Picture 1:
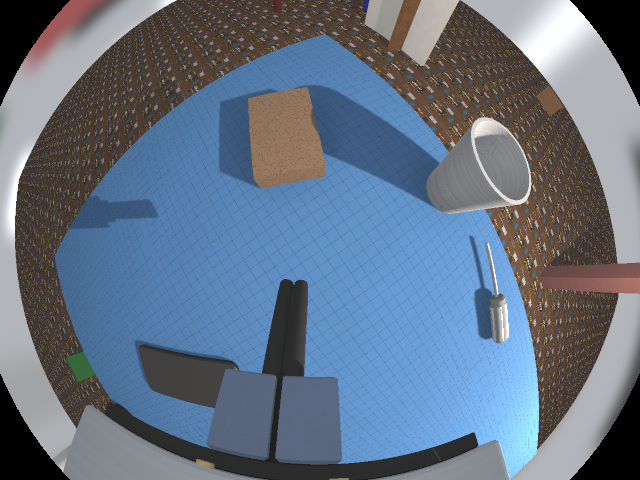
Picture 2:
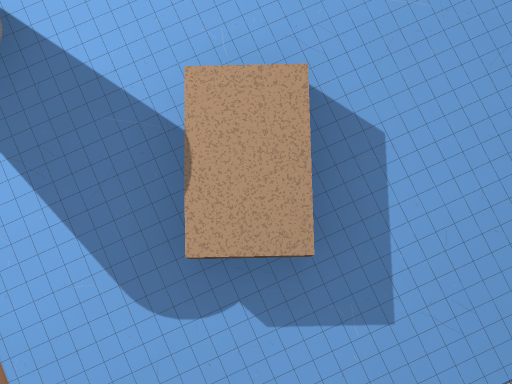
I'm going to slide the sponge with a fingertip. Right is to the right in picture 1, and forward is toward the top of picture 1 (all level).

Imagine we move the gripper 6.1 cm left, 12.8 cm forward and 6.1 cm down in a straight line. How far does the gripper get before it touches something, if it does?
All the way
